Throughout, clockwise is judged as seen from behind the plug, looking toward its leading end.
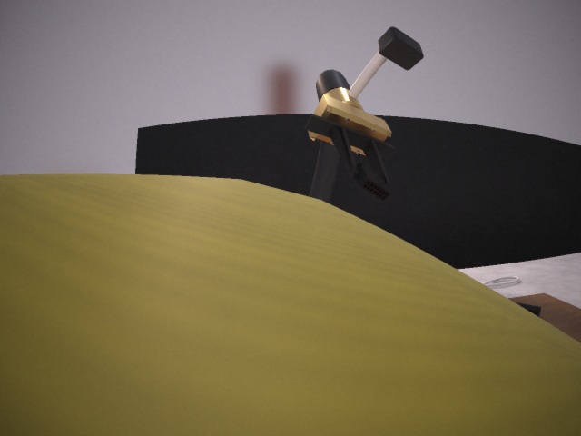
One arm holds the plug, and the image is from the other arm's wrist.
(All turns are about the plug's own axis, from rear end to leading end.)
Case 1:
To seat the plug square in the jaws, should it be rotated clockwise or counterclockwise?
clockwise

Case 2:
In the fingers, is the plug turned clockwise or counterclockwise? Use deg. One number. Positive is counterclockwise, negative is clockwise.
13
